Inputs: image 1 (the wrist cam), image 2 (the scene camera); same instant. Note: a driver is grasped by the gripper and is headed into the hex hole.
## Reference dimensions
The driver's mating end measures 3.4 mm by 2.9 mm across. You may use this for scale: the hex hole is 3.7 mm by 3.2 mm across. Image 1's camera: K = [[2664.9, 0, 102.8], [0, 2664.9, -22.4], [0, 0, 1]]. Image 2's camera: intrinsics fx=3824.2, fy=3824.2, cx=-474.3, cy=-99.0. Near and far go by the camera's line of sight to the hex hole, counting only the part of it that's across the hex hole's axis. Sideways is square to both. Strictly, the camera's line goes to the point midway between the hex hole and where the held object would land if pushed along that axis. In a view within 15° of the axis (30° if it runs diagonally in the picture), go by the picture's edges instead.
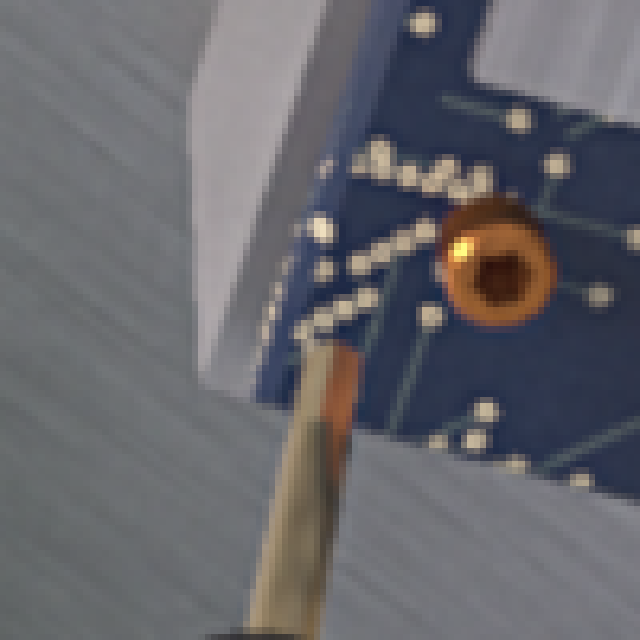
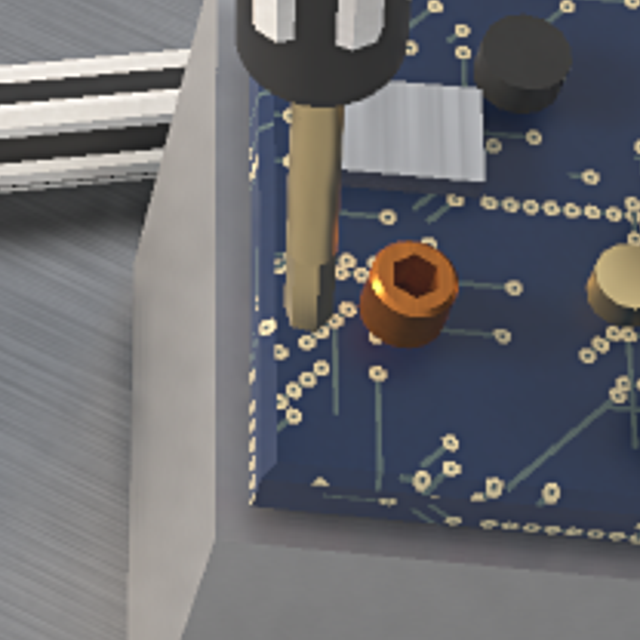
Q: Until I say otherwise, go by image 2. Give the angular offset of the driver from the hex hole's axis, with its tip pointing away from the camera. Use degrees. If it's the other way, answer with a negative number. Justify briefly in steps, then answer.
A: If it were straight, the driver would be seen about 30° from end-on
It's seen about 27° from end-on
Its rear end leans 30 - 27 = 3° nearer to the camera, so its tip points further from the camera
=> 3

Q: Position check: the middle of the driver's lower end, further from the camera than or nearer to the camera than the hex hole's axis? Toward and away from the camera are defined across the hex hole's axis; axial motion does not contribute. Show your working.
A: Image 2: tip at (308, 312), hex hole at (415, 276)
Image 1: tip at (333, 365), hex hole at (502, 279)
Let g be the gap along the axis, d the offset away from image 2's camera, and s the offset to the right in image 2
s ≈ -6.0 mm
In image 2 it looks -5.1 mm out along the axis: 0.52 g + 0.85 d + 0.02 s = -5.1
In image 1 it looks 1.9 mm out along the axis: 0.43 g - 0.55 d + 0.72 s = 1.9
Solving: g = 3.9 mm, d = -8.3 mm
=> nearer

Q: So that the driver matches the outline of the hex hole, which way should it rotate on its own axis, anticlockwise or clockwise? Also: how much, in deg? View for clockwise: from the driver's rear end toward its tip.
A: clockwise, 16 degrees

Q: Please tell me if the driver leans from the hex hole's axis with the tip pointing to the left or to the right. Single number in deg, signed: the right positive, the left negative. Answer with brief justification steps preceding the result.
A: Tip at (308, 312)
30 mm back along its center line: (318, 92)
If it were straight, that would be at (388, 85)
The difference has a component of 62.7 px to the left
At about 16.24 px/mm, that's 62.7 / 16.24 = 3.9 mm
Its rear end leans asin(3.9 / 30) = 7° that way, so its tip points to the right
=> 7

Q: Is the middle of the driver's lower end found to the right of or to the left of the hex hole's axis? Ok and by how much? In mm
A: left, 6.0 mm

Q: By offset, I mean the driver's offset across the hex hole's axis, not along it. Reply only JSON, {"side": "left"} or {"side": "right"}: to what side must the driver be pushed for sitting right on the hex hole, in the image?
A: {"side": "right"}
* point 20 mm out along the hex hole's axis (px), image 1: (554, 447)
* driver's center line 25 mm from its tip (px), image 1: (291, 595)
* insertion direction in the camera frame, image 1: [0.01, -0.30, 0.95]
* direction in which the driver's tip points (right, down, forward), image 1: [0.16, -0.29, 0.94]
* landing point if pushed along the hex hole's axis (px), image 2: (299, 339)
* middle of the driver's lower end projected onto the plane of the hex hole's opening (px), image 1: (329, 335)

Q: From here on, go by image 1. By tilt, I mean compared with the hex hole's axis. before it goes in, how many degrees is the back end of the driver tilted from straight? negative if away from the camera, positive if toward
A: +3°

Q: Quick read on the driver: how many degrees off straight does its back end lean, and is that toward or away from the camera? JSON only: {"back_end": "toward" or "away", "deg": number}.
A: {"back_end": "toward", "deg": 3}

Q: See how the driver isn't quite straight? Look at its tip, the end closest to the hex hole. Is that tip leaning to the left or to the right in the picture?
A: Right

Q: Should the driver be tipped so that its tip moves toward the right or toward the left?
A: Its tip should move toward the left.
